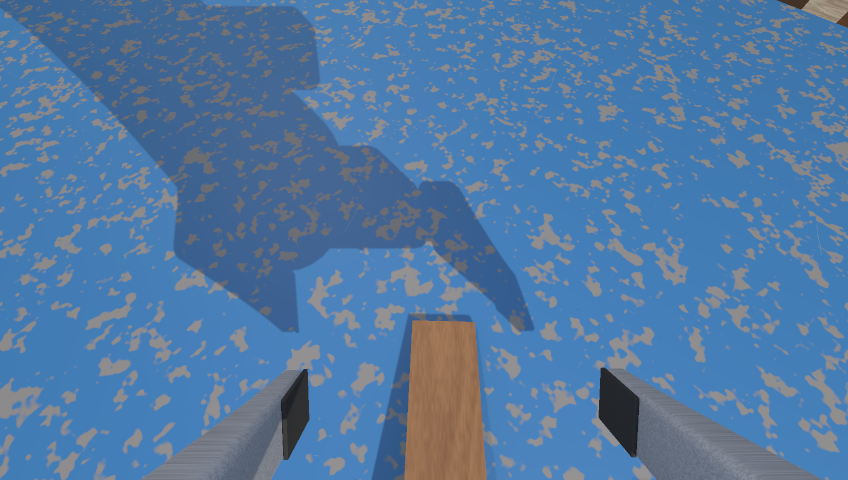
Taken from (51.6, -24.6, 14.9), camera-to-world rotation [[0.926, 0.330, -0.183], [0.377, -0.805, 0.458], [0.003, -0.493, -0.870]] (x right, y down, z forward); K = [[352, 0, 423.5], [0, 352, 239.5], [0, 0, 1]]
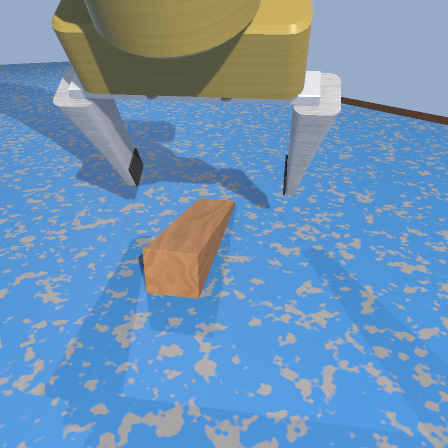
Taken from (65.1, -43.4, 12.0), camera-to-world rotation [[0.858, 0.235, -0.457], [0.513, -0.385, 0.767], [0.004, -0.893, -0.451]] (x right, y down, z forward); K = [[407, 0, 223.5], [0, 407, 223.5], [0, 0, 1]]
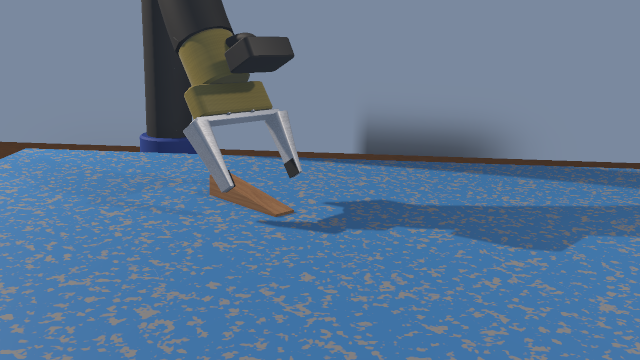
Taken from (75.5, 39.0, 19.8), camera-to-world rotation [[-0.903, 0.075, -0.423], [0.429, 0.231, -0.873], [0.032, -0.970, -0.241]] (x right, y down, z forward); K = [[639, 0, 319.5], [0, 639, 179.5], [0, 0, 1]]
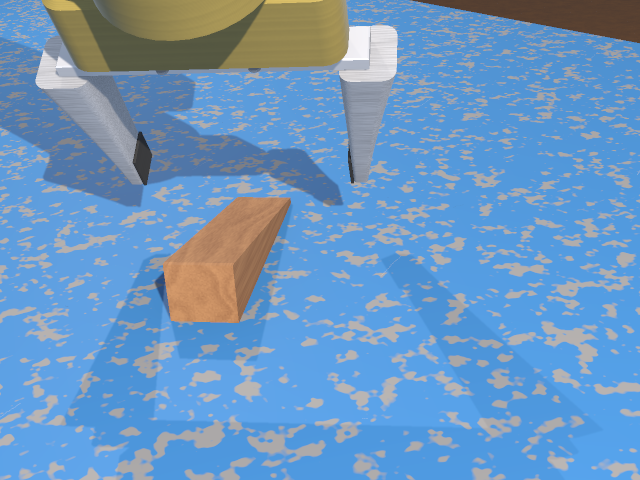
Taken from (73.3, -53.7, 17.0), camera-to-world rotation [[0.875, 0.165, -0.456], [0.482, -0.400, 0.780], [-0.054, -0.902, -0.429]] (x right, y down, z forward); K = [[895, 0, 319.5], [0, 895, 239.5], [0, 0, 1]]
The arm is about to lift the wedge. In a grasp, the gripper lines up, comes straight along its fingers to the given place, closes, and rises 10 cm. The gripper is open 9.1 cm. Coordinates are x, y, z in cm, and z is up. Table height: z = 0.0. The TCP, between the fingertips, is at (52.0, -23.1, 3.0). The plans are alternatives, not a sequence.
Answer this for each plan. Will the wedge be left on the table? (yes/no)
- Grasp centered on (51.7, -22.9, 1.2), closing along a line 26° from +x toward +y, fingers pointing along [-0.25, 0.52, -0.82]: no
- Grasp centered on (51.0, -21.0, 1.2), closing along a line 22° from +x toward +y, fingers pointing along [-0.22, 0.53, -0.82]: yes
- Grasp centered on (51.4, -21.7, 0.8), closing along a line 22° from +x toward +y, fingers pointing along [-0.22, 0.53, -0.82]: no
